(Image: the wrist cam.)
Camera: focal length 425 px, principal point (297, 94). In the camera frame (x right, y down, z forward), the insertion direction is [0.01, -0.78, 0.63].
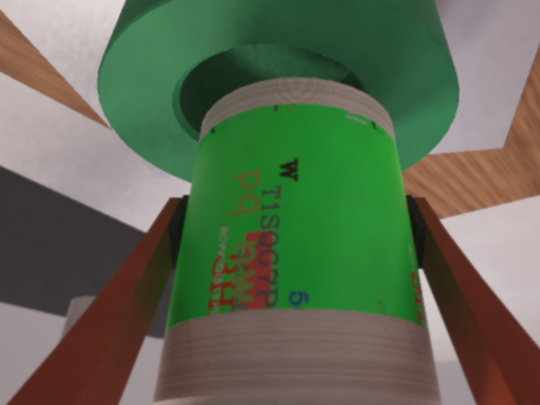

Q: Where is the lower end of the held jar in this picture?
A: (297, 135)
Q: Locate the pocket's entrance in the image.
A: (272, 115)
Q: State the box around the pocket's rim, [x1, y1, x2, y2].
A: [178, 49, 365, 161]
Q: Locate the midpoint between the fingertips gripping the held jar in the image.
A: (297, 214)
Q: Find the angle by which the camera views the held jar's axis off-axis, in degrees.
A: 56°
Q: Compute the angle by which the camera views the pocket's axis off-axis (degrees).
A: 54°
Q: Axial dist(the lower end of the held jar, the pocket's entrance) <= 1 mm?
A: No
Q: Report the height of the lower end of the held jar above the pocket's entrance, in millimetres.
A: 10.2 mm
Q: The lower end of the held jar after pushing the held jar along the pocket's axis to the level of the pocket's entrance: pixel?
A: (297, 110)
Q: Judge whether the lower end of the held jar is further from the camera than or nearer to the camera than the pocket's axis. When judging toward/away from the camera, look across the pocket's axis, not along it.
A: Nearer
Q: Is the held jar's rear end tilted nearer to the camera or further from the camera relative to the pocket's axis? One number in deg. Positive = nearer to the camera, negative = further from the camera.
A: 1
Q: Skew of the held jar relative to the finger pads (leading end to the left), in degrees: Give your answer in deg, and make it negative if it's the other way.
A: 0
